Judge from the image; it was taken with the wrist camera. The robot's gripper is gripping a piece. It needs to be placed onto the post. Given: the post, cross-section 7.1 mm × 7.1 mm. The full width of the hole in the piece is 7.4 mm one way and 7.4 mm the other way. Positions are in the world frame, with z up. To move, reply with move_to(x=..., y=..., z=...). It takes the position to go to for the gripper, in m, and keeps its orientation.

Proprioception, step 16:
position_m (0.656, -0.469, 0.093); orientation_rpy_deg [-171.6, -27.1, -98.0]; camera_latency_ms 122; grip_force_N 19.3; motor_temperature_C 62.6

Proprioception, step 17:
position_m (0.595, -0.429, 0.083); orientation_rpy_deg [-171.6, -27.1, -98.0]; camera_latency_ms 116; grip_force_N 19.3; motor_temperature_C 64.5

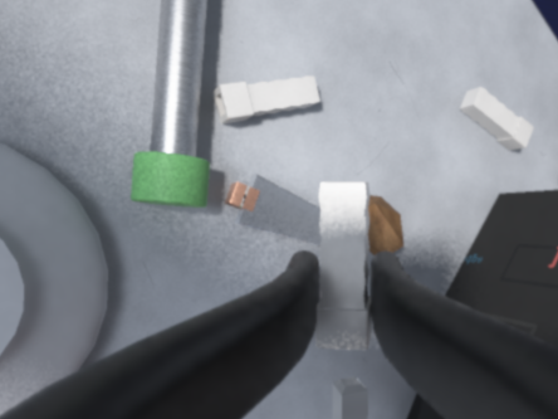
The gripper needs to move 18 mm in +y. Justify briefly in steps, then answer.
Now at (0.595, -0.429, 0.083)
Move by (0.000, 0.018, 0.000)
x: 0.595 + 0.000 = 0.595
y: -0.429 + 0.018 = -0.411
z: 0.083 + 0.000 = 0.083
So: move_to(x=0.595, y=-0.411, z=0.083)

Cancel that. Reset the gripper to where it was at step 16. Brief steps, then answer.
Now at (0.595, -0.429, 0.083)
Move by (0.061, -0.040, 0.010)
x: 0.595 + 0.061 = 0.656
y: -0.429 - 0.040 = -0.469
z: 0.083 + 0.010 = 0.093
So: move_to(x=0.656, y=-0.469, z=0.093)

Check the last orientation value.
[-171.6, -27.1, -98.0]
